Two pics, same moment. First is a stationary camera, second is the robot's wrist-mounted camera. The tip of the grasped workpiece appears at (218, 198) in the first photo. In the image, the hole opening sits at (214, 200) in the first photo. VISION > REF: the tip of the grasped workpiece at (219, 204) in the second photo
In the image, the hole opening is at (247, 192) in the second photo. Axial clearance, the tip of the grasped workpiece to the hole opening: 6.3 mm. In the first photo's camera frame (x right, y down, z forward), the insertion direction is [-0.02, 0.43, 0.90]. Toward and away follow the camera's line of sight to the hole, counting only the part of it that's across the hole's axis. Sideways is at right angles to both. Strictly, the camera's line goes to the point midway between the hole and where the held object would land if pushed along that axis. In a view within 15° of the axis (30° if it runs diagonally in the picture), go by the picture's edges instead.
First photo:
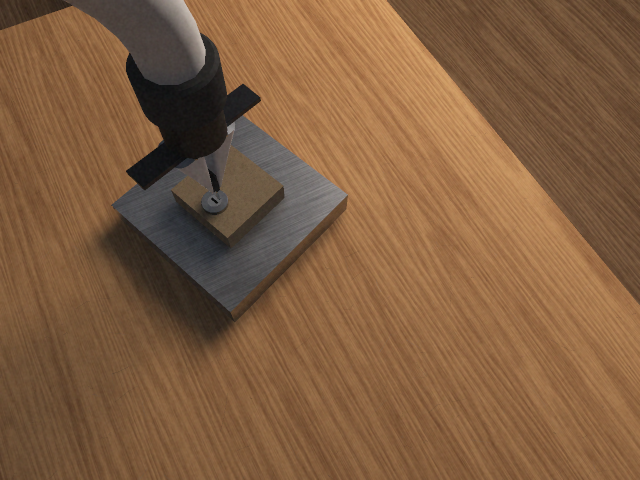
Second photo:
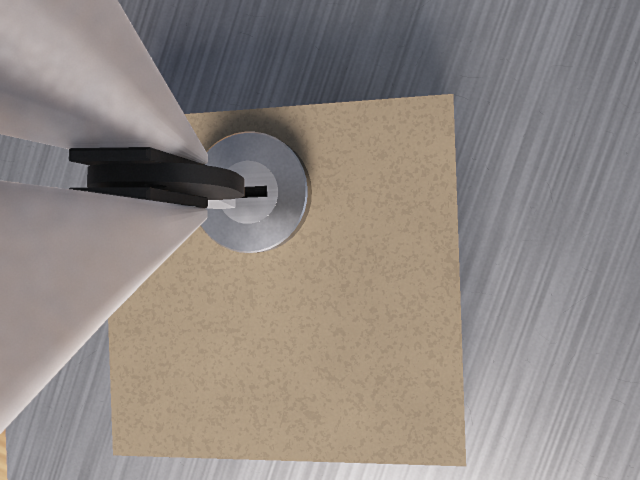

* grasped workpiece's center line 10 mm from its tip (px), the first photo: (216, 193)
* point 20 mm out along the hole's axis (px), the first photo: (211, 191)
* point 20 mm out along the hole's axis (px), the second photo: (218, 185)
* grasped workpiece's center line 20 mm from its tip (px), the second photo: (193, 193)
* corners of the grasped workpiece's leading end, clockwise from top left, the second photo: (213, 200), (225, 200), (224, 208), (213, 208)
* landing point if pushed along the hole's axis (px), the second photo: (228, 206)
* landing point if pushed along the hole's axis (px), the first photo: (219, 201)
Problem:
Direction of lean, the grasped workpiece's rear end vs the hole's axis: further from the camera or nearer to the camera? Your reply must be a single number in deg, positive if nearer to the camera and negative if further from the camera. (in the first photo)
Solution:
-3
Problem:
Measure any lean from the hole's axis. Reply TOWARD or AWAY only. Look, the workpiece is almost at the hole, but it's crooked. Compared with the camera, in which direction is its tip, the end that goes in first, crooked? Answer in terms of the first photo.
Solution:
TOWARD
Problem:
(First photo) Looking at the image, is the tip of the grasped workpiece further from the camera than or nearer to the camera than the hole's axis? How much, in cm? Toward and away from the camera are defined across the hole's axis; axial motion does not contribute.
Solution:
nearer, 0.28 cm
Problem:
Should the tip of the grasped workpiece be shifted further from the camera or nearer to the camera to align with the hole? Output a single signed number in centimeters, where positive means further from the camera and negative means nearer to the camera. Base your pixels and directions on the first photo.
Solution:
0.28
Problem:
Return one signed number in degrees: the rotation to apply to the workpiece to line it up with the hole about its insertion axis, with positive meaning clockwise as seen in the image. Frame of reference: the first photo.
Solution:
-3
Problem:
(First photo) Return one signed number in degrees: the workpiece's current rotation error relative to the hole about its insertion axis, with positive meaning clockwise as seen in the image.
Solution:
3
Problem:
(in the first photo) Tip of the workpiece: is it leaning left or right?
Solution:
Right.
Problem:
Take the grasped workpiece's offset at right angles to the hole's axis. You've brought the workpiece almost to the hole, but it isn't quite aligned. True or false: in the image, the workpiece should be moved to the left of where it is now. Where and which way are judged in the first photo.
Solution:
True
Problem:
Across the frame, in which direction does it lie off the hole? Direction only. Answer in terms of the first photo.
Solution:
right
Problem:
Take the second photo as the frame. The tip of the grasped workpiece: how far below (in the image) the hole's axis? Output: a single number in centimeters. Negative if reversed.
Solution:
0.41
